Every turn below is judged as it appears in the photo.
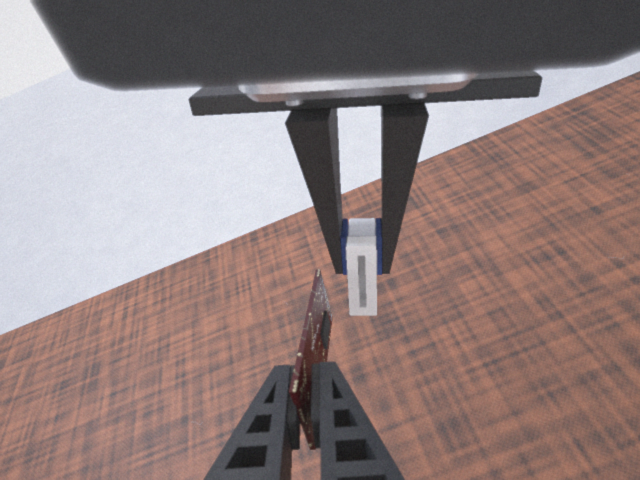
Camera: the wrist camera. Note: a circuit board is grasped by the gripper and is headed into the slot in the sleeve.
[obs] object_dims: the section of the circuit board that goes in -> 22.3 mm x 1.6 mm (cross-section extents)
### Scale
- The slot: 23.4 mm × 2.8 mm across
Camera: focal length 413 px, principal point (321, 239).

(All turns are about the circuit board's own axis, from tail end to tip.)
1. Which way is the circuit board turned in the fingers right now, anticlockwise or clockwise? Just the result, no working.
Anticlockwise
